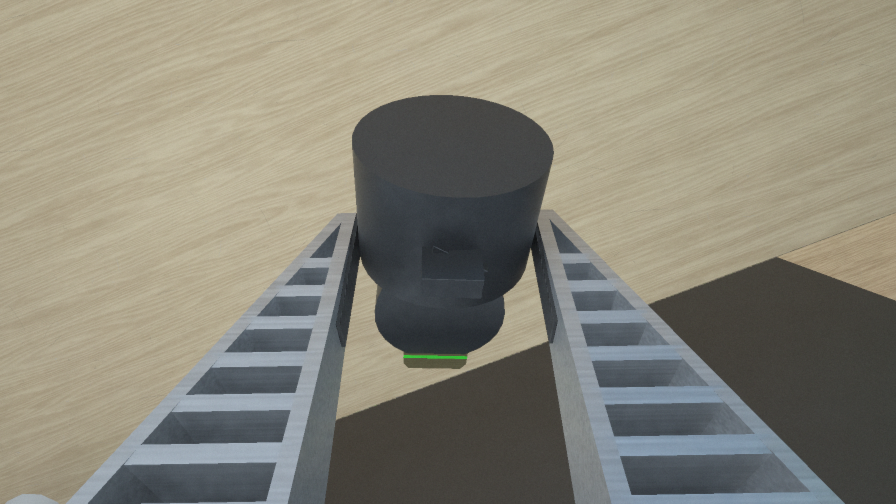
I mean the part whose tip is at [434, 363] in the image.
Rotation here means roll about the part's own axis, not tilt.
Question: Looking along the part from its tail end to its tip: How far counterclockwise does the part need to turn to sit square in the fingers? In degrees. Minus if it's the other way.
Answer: -1
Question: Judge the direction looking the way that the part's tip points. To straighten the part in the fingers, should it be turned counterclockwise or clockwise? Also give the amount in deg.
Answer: 1 deg clockwise
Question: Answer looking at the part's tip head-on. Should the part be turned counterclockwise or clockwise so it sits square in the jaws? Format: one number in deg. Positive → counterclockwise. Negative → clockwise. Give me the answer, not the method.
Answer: +1
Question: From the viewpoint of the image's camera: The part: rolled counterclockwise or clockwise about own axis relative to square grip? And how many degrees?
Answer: 1 deg counterclockwise
